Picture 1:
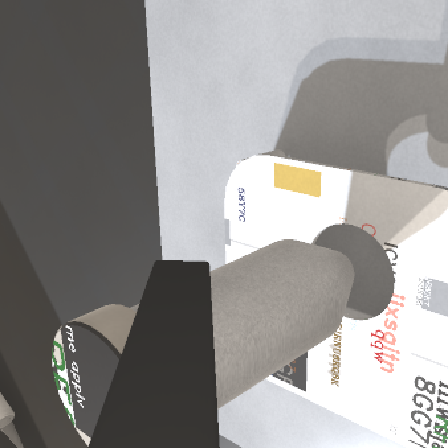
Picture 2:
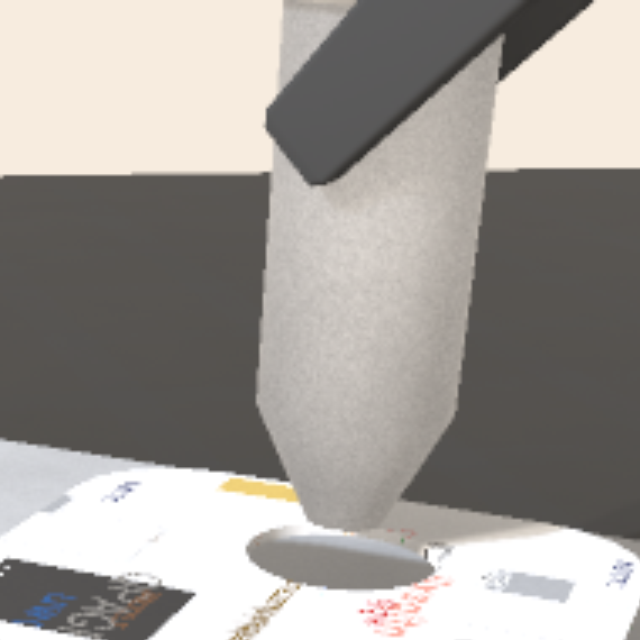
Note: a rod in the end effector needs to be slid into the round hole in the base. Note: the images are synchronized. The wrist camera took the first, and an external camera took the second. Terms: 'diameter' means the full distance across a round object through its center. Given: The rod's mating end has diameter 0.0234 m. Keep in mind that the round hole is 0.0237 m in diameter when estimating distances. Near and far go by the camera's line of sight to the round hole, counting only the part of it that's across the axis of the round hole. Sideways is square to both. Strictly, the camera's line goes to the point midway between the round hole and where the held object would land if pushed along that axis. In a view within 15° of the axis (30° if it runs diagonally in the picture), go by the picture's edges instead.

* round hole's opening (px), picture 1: [349, 272]
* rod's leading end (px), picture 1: [336, 270]
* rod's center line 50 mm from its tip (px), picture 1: [174, 359]
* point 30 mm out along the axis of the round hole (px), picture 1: [264, 317]
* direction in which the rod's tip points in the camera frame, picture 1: [0.70, -0.32, 0.64]
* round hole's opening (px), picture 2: [341, 555]
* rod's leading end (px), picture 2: [344, 518]
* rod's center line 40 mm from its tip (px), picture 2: [377, 175]
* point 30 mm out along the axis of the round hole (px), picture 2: [367, 307]
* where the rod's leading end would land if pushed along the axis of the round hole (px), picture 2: [340, 549]
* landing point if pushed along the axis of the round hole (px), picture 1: [347, 264]
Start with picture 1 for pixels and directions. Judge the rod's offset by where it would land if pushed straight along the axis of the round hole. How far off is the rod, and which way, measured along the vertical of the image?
1.8 mm toward the top
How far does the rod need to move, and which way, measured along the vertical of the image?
1.8 mm toward the bottom
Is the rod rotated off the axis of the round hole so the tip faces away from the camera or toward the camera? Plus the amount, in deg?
toward, 1°
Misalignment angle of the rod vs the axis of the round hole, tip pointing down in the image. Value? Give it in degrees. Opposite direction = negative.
-1
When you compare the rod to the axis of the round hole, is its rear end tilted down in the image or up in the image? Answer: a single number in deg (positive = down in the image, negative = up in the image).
1
